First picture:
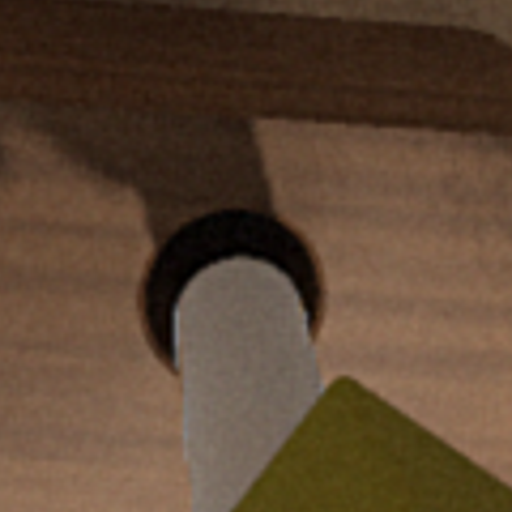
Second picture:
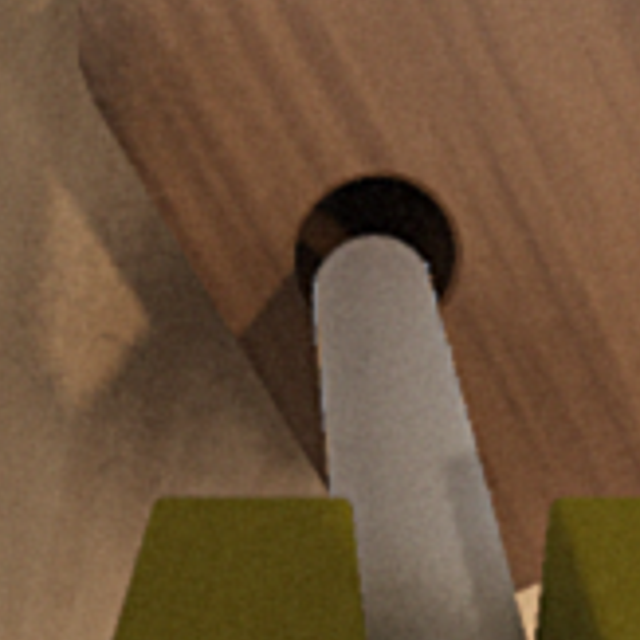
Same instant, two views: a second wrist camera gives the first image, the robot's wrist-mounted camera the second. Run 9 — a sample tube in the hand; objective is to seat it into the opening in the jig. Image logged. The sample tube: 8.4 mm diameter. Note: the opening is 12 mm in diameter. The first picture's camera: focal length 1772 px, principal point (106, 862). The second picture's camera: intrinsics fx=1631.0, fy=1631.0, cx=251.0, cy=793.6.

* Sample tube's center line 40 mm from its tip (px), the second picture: (417, 550)
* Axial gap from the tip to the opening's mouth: 5.6 mm
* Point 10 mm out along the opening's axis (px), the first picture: (239, 352)
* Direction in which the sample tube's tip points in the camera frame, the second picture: [0.00, -0.58, 0.81]
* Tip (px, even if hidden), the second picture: (371, 291)
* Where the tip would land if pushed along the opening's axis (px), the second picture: (366, 265)
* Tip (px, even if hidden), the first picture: (237, 318)
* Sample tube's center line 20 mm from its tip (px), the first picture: (259, 436)
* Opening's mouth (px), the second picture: (374, 261)
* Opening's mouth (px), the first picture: (232, 300)
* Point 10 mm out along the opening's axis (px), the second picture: (384, 307)
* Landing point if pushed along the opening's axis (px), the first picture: (233, 290)
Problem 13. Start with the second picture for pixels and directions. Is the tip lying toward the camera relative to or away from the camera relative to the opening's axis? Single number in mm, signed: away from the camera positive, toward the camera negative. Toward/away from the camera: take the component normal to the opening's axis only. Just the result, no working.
0.2
